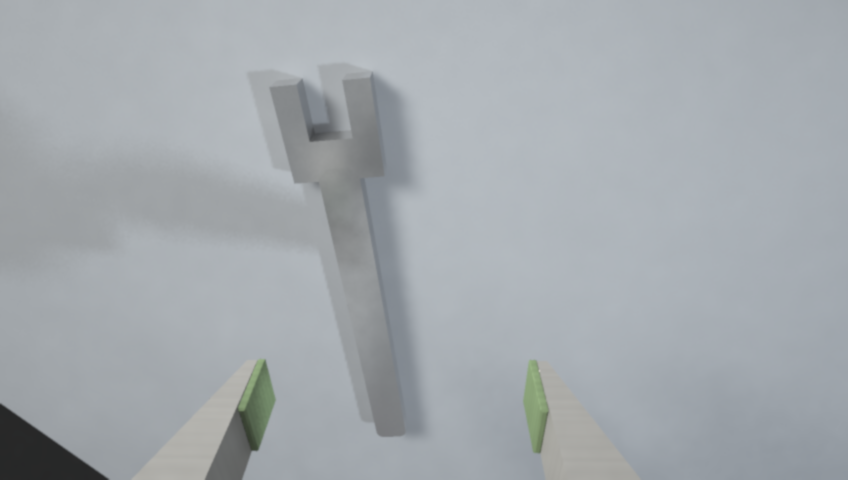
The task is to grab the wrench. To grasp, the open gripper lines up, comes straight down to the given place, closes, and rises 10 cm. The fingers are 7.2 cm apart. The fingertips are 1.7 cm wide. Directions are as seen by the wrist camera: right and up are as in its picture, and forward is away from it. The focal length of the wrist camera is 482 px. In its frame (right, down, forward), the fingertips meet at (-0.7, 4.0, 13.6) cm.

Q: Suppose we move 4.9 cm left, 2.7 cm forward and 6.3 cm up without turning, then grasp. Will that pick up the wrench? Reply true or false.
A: false
